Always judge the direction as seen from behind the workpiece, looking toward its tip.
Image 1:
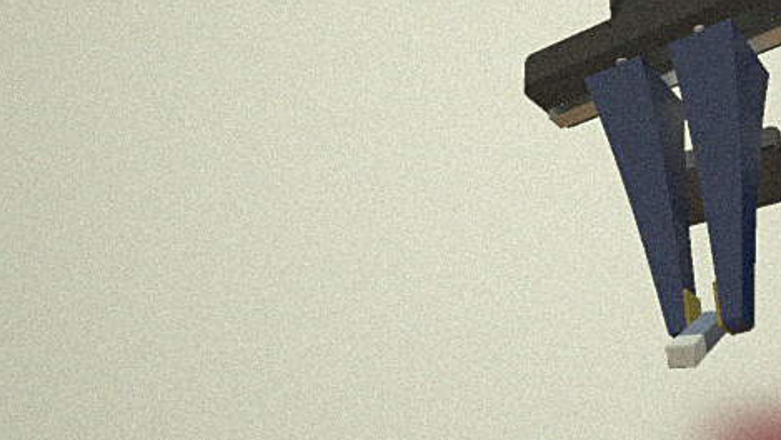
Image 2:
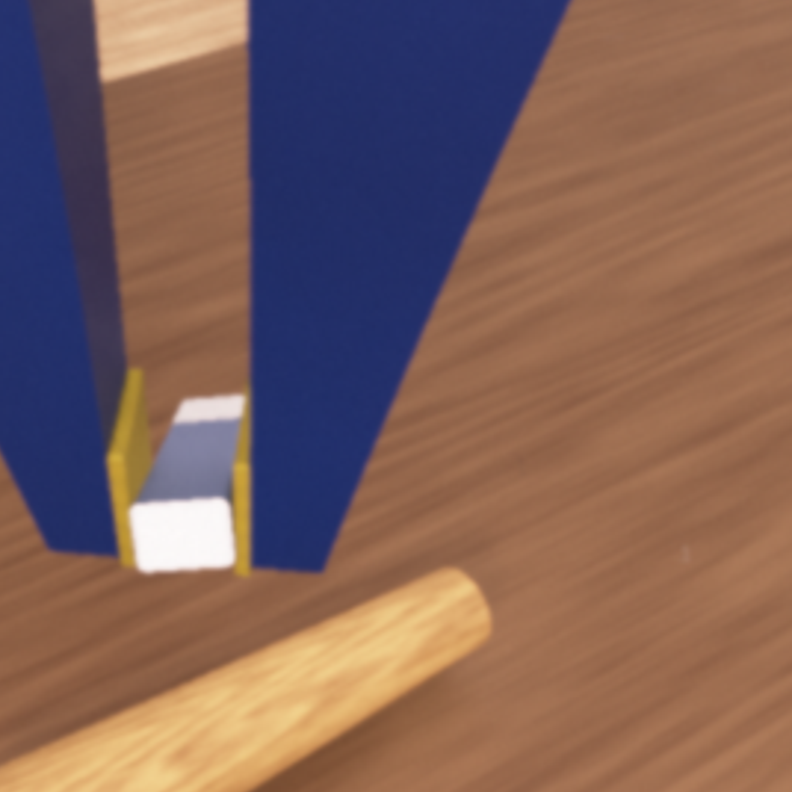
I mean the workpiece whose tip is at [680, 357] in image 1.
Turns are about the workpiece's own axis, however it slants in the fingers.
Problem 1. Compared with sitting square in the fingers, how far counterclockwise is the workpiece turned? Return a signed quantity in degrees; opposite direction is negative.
+8.2

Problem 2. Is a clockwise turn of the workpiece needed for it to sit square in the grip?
yes
